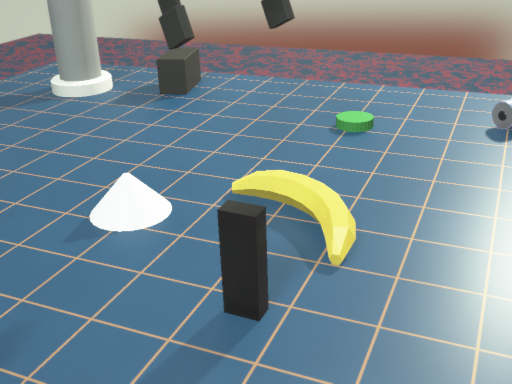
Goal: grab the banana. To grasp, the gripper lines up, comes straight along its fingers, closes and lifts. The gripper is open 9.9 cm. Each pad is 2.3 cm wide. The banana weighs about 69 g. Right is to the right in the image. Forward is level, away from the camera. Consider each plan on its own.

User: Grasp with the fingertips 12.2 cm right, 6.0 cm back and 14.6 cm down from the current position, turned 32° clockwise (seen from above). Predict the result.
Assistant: A finger hits the banana on the way in.

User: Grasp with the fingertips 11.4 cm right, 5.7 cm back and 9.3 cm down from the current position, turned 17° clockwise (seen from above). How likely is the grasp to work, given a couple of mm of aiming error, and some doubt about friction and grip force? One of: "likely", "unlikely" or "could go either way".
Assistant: unlikely

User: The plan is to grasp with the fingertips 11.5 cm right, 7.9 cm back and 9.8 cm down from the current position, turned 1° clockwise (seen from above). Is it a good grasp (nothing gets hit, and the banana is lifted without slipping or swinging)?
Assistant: No

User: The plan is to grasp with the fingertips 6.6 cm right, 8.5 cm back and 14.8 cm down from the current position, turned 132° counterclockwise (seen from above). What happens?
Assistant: A finger hits the table on the way in.

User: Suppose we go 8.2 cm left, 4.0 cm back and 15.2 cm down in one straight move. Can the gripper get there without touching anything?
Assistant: No.

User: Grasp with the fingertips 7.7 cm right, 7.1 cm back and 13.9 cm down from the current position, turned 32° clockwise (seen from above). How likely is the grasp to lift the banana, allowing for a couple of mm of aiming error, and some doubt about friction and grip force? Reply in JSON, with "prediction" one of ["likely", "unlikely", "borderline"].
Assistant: {"prediction": "likely"}
